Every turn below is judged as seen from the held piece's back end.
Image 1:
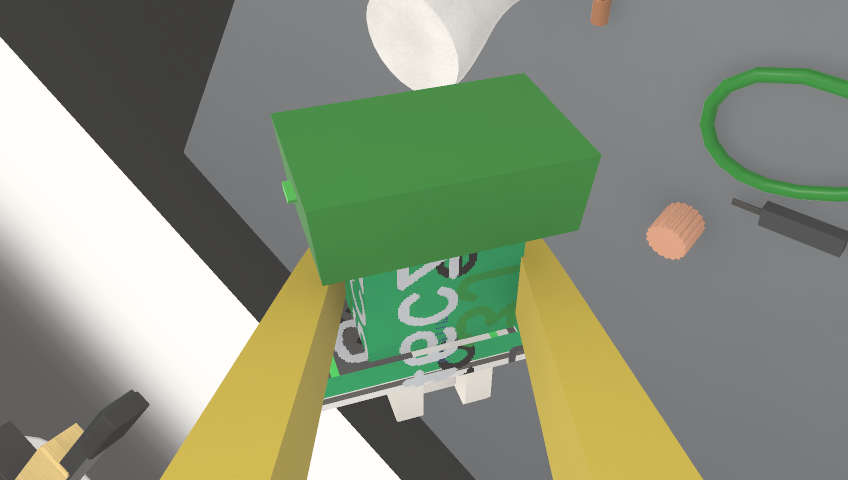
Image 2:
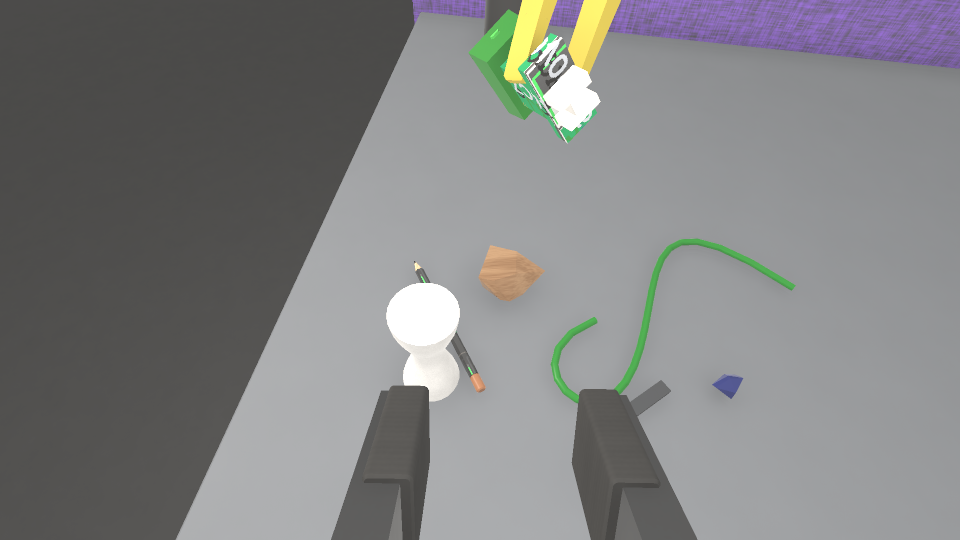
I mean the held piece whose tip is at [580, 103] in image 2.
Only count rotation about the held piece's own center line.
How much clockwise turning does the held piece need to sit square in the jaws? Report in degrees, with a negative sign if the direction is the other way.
18.5
